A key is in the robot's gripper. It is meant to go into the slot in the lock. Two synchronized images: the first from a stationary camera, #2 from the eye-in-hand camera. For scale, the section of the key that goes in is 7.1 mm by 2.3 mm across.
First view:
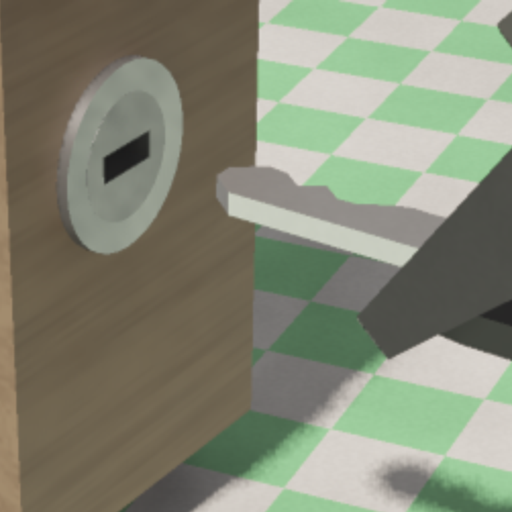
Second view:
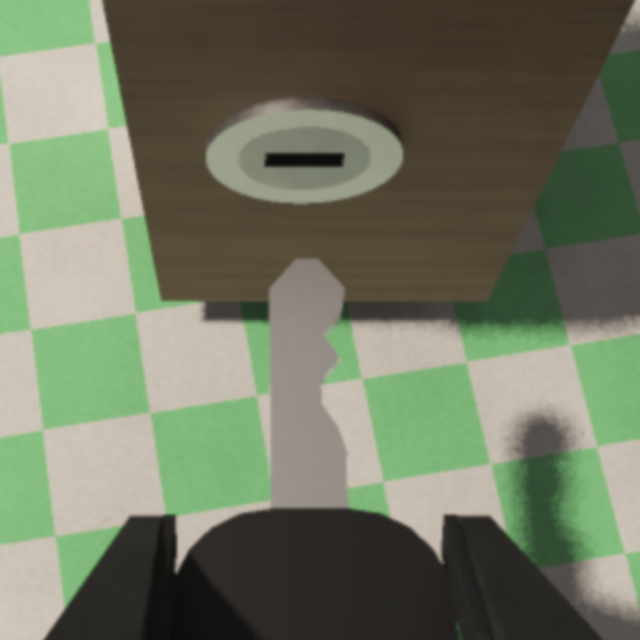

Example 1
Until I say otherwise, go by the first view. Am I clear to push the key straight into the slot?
Yes. It's lined up and straight, so slide it straight in.
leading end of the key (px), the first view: (222, 182)
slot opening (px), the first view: (126, 157)
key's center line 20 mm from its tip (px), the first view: (404, 235)
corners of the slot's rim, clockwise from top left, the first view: (102, 157), (149, 129), (149, 157), (103, 185)
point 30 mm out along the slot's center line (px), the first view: (392, 235)
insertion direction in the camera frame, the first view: [-0.82, -0.32, 0.48]
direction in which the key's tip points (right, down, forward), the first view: [-0.82, -0.32, 0.48]
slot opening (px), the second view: (304, 159)
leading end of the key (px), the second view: (306, 263)
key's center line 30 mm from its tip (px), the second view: (310, 577)
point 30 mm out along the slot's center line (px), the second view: (308, 454)
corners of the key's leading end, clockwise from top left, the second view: (295, 259), (318, 259), (317, 268), (295, 268)
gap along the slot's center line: 11 mm
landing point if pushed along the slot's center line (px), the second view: (305, 158)
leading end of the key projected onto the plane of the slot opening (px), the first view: (126, 154)
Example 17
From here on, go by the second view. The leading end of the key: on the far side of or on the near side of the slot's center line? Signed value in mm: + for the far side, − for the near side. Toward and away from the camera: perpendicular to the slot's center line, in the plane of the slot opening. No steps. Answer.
0
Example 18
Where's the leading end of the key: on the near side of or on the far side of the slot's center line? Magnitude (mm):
0 mm
